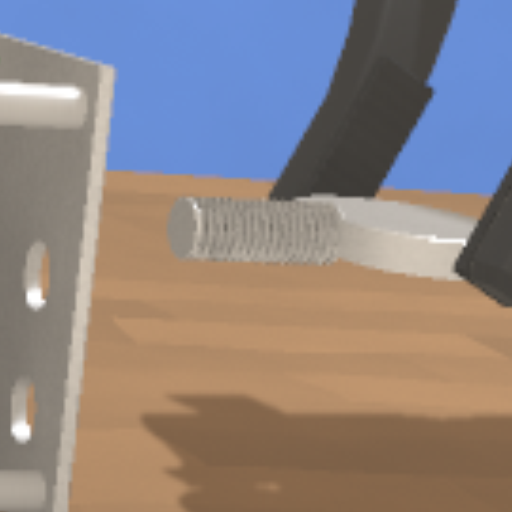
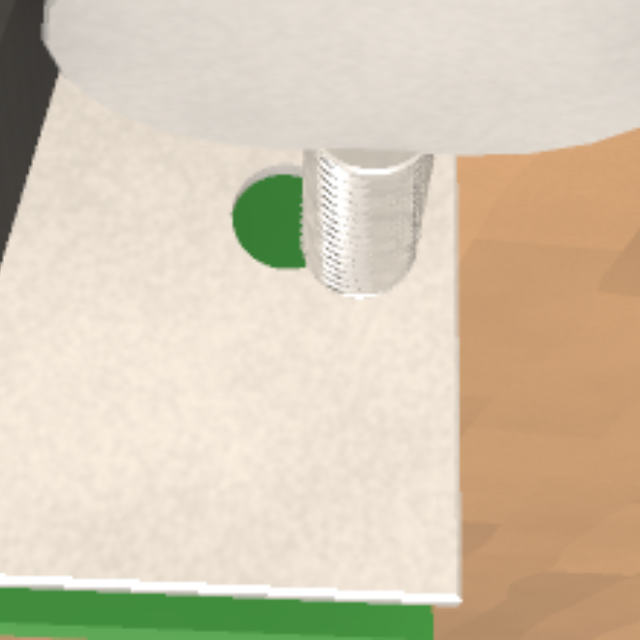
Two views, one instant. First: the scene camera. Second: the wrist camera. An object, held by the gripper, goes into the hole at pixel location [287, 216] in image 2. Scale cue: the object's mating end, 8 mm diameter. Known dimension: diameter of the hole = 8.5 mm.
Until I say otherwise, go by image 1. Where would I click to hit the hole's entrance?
(52, 275)
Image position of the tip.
(181, 227)
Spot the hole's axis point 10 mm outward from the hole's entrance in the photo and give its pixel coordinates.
(129, 279)
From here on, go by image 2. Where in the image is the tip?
(359, 244)
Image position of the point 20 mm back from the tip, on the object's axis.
(372, 117)
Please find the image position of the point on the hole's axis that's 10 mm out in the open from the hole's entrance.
(298, 164)
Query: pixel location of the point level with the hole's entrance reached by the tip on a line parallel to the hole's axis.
(336, 313)
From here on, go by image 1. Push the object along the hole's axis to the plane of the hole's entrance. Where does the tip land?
(70, 222)
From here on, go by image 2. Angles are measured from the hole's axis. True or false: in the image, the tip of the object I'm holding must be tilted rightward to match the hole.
False
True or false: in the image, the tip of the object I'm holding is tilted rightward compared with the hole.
True
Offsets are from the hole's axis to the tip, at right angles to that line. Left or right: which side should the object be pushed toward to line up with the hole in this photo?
left
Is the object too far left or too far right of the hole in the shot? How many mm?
Right, 5.6 mm
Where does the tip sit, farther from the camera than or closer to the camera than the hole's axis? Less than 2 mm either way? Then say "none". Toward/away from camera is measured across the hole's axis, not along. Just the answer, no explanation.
Closer
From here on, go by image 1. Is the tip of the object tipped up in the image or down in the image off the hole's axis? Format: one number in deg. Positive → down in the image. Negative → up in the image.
+1
